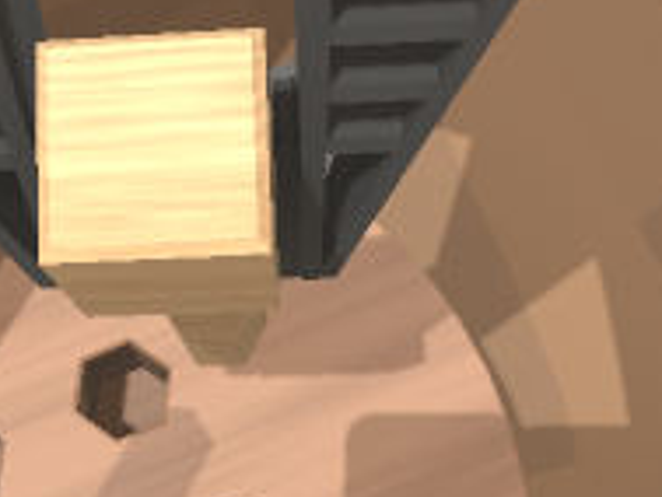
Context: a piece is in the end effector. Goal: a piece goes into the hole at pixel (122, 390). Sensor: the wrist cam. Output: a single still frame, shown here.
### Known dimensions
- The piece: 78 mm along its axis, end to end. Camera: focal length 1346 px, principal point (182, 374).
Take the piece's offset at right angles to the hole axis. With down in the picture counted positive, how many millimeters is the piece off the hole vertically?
-6.2 mm

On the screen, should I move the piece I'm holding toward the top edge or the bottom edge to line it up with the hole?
bottom

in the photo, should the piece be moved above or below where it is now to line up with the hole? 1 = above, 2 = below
2

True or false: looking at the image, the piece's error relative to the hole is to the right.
True

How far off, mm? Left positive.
-14.7 mm

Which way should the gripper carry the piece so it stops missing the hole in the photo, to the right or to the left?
It should carry it to the left.

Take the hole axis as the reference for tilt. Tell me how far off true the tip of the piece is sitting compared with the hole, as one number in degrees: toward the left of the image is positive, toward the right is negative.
-2°

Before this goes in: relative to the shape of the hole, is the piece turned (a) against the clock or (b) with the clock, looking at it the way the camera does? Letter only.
b

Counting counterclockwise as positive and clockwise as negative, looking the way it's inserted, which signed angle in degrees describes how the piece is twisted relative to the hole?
-22°

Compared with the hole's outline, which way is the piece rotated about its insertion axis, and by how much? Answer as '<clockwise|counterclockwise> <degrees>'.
clockwise 22
